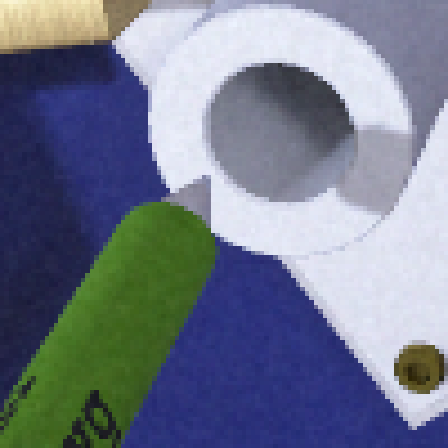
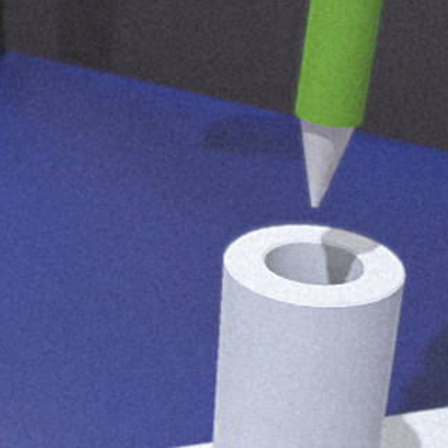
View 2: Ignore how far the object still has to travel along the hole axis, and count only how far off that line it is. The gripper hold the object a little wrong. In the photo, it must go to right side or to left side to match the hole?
Right side

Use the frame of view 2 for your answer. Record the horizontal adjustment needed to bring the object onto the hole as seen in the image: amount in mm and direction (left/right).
0.8 mm right

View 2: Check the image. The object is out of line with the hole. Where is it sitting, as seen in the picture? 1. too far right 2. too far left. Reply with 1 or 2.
2

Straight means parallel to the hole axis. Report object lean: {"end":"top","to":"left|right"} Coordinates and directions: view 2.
{"end":"top","to":"right"}

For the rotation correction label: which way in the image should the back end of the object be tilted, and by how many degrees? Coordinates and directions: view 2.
Left, 3°

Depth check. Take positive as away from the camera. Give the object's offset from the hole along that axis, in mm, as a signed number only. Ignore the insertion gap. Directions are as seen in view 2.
-4.4

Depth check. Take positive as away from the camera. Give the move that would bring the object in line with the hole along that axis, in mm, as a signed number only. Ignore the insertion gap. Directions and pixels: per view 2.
+4.4

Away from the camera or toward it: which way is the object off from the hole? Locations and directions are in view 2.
toward
